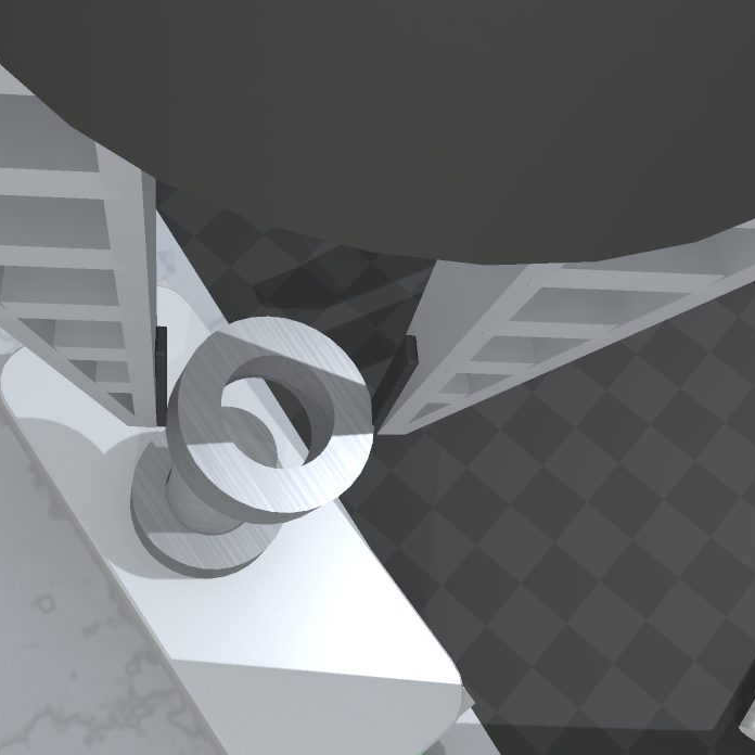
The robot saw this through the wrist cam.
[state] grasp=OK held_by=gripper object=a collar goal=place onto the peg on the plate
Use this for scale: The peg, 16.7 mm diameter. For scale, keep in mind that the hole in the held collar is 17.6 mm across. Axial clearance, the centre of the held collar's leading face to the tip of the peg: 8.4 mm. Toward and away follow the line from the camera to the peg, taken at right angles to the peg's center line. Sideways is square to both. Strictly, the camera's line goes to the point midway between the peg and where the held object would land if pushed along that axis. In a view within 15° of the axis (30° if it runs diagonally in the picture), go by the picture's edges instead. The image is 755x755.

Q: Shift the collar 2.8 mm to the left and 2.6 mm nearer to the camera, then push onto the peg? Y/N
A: No. Swing the collar's rear end 7° to the left, pivoting on its leading end. Then make that move, and guide it straight on.
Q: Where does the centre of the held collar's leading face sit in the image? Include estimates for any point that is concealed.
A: x=259, y=429
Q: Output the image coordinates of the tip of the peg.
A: x=228, y=452
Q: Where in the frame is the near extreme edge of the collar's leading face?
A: x=218, y=512
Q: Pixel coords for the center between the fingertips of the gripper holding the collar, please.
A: x=267, y=418
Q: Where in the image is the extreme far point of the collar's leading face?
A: x=296, y=354
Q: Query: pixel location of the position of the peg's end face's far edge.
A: x=248, y=411
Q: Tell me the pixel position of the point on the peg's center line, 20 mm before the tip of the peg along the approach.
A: x=249, y=407
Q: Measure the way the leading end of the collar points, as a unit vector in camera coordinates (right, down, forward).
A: [-0.25, 0.31, 0.92]
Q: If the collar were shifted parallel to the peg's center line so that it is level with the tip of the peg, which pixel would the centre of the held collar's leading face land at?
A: x=250, y=447
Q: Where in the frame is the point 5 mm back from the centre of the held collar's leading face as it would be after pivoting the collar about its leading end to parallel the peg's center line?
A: x=265, y=418
